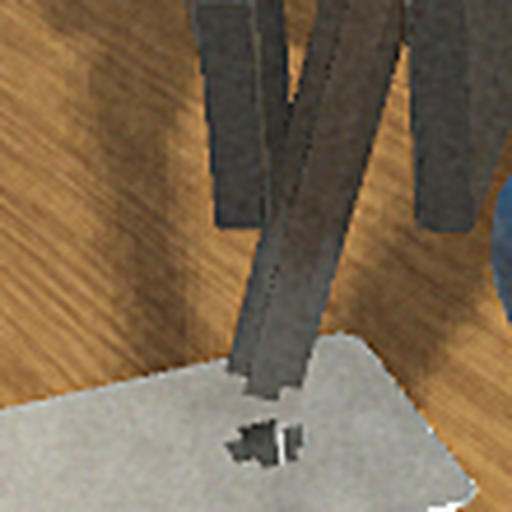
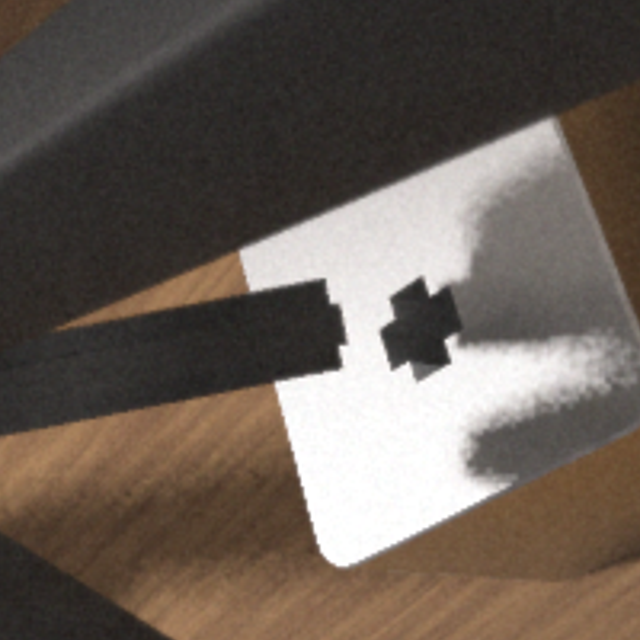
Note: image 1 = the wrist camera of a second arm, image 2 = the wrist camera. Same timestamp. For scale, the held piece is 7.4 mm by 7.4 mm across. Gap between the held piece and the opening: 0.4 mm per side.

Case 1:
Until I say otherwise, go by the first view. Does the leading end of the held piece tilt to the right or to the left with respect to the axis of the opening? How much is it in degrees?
12° left

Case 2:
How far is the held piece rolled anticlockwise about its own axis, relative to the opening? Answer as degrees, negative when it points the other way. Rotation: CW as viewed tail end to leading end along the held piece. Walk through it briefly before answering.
Across its leading end, its midline runs from (228, 358) to (303, 375)
Matched to the opening, that would run from (229, 373) to (302, 361)
So it's rolled about 26° clockwise
Answer: -26

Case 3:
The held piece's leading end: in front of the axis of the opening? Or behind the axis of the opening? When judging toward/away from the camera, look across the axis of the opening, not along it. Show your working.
The first view: leading end at (265, 367), opening at (269, 443)
The second view: leading end at (327, 323), opening at (419, 329)
Let g be the gap along the axis, d the offset away from the first view's camera, and s the offset to the right in the first view
s ≈ 0.3 mm
In the first view it looks 7.2 mm out along the axis: 0.85 g + 0.53 d = 7.2
In the second view it looks 6.9 mm out along the axis: 0.71 g - 0.68 d - 0.21 s = 6.9
Solving: g = 9.0 mm, d = -0.8 mm
Answer: in front

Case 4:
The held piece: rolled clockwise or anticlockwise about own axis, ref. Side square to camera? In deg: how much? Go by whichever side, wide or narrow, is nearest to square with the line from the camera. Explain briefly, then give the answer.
Across its leading end, its midline runs from (228, 358) to (303, 375)
Square to the camera, that would run from (228, 356) to (303, 377)
So it's rolled about 4° anticlockwise
Answer: 4° anticlockwise

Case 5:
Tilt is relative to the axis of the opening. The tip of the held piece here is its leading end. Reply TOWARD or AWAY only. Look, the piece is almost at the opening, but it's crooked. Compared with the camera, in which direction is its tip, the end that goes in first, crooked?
AWAY

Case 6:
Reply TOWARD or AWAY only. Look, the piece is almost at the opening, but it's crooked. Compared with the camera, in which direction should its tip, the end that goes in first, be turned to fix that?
TOWARD
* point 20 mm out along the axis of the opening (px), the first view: (252, 262)
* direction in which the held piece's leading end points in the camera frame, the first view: [-0.11, 0.66, 0.75]
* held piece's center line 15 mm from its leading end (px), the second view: (145, 359)
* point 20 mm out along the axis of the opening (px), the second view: (224, 302)
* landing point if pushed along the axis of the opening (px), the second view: (412, 335)
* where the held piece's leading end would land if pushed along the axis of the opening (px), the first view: (273, 447)
